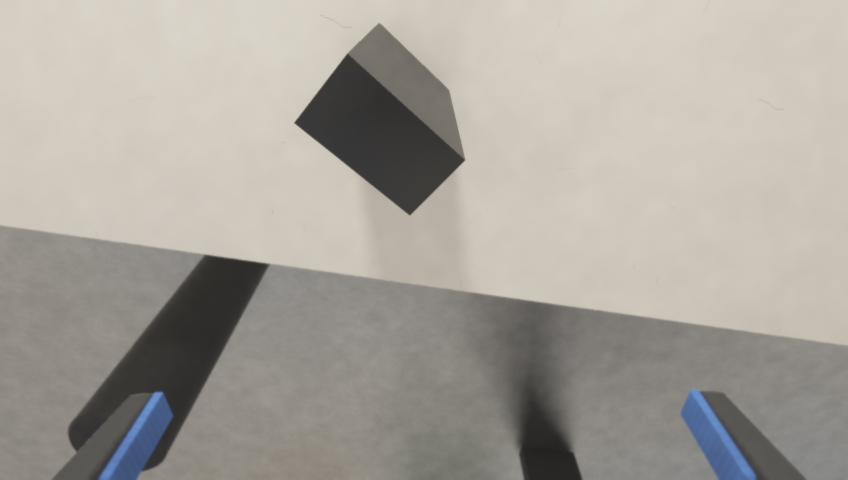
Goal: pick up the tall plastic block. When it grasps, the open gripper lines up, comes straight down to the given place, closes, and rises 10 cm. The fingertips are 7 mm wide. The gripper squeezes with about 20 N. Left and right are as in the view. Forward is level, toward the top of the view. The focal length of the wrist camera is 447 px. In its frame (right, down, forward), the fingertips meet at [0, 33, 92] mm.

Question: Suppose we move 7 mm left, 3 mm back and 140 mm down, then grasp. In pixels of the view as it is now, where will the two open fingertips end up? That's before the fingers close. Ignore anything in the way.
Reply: [300, 169] and [521, 168]

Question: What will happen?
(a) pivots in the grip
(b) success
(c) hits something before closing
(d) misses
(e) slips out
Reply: e

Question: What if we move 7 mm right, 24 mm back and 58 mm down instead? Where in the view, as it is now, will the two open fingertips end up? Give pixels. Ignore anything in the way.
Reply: [291, 312] and [598, 310]

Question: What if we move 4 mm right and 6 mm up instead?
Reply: [177, 426] and [720, 424]

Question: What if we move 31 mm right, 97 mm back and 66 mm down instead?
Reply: [374, 430] and [614, 429]

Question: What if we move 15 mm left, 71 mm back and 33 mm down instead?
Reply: [229, 465] and [533, 464]
